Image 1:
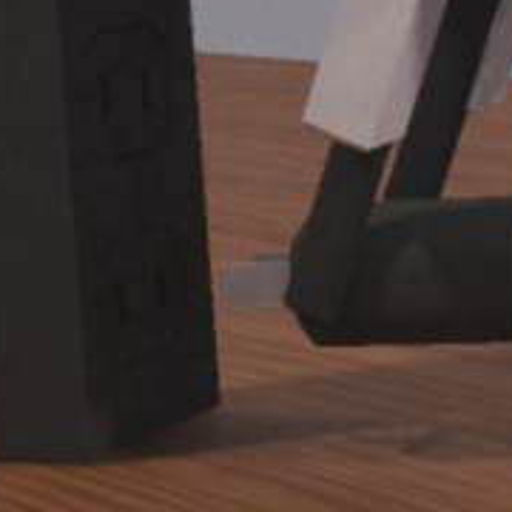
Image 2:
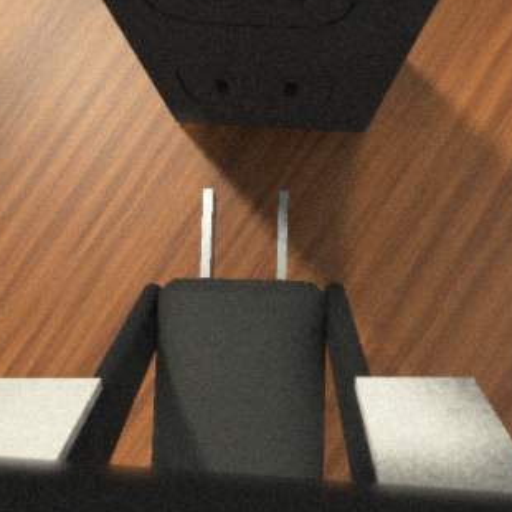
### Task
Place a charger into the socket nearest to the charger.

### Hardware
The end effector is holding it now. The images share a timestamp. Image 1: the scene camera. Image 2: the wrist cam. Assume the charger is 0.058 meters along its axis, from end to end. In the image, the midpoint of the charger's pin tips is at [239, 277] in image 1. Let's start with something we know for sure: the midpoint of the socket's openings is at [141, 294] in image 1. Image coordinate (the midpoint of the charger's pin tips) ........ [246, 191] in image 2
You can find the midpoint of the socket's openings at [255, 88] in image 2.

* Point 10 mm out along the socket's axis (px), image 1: [191, 295]
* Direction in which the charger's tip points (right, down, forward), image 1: [-0.90, 0.09, 0.43]
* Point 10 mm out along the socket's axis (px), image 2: [252, 142]
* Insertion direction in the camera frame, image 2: [0.06, -1.00, 0.05]
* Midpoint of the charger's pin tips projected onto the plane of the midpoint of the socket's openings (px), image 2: [254, 81]
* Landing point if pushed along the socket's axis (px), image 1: [139, 276]

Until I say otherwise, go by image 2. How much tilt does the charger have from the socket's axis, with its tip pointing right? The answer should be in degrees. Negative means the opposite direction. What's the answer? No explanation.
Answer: -2.0

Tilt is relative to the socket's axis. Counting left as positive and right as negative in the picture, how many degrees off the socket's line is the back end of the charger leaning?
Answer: -2.0°

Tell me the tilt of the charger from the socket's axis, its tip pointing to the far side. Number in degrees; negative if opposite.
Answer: 2.1

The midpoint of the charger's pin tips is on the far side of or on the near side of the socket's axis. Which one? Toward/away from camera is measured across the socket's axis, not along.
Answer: Near side
